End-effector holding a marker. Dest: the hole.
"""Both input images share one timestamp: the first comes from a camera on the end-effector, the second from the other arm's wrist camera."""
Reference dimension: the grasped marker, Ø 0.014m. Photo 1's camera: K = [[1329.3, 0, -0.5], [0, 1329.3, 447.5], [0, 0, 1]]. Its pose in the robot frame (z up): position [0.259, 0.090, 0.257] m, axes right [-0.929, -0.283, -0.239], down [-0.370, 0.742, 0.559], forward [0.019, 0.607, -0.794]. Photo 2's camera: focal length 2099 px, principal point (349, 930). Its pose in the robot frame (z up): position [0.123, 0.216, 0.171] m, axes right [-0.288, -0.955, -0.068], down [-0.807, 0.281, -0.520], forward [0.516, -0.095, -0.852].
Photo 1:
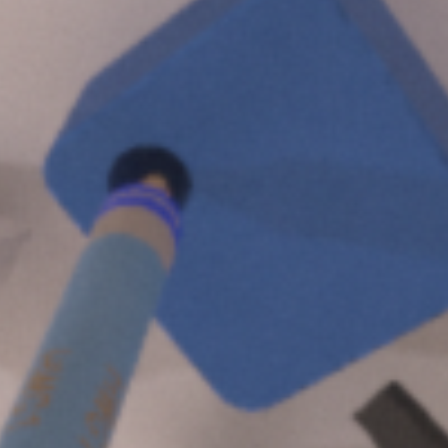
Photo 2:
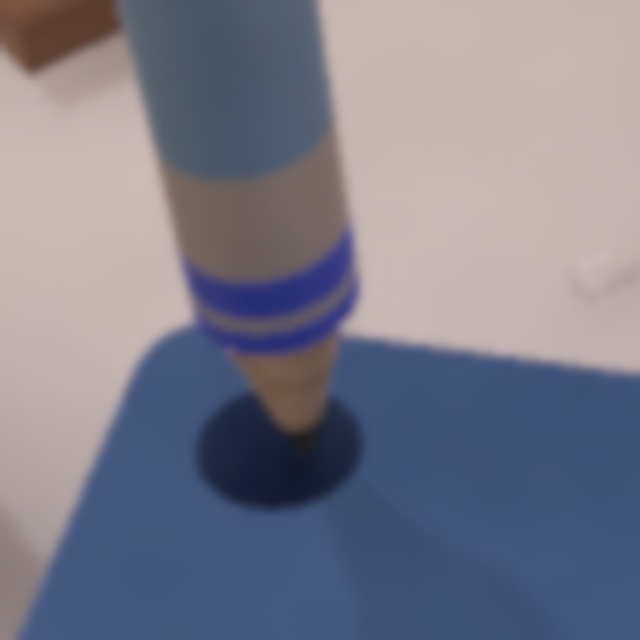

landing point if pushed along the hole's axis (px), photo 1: (159, 176)
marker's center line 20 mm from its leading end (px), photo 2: (271, 271)
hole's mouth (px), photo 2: (279, 446)
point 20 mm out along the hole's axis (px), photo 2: (255, 269)
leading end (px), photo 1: (159, 177)
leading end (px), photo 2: (305, 447)
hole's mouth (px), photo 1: (149, 185)
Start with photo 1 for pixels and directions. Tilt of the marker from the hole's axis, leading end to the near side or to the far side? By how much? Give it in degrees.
3° to the near side
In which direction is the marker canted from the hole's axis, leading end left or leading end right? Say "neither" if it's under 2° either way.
neither
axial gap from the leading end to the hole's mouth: 0.2 mm
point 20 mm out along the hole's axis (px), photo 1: (131, 233)
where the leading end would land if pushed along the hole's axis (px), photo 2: (305, 448)
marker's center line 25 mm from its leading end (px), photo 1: (132, 243)
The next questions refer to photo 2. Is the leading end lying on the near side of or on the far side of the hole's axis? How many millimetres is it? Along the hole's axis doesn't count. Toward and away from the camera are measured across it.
0.6 mm to the near side
